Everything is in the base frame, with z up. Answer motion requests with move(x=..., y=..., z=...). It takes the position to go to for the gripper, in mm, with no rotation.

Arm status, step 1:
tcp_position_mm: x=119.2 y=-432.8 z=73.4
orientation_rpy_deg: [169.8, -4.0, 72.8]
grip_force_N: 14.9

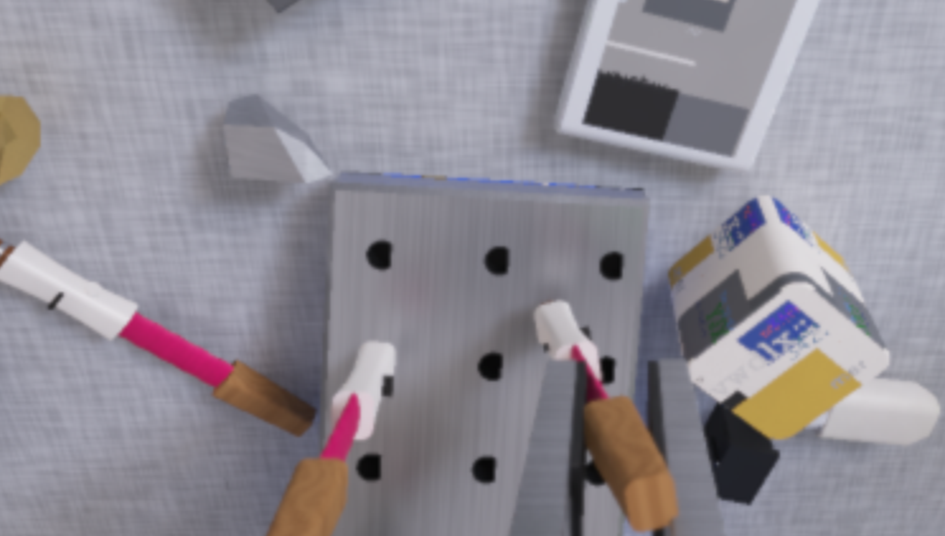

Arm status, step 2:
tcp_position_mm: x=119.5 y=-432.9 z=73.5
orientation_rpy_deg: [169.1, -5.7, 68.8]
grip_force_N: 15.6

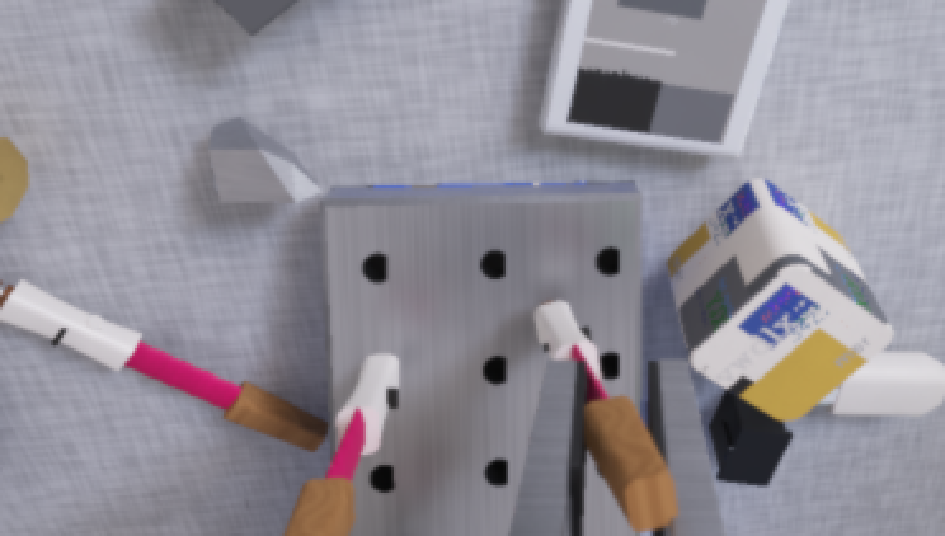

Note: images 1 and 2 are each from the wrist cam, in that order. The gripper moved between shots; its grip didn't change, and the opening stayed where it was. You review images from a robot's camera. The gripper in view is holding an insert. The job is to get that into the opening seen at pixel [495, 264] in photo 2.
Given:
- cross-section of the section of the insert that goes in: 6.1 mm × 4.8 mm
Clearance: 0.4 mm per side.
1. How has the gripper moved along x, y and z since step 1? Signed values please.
x=0.3 y=-0.1 z=0.1
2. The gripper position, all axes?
x=119.5 y=-432.9 z=73.5
